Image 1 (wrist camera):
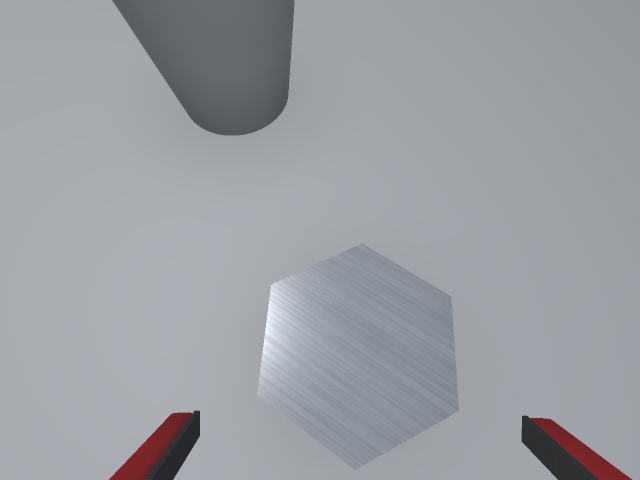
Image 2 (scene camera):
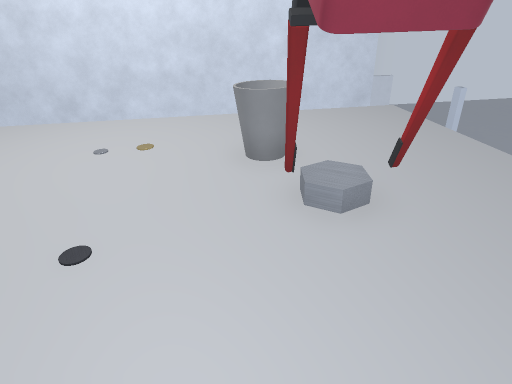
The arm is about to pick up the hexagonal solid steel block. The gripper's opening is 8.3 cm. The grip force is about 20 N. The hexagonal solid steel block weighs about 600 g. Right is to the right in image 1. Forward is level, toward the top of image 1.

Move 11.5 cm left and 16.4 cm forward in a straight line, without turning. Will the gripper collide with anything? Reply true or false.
true
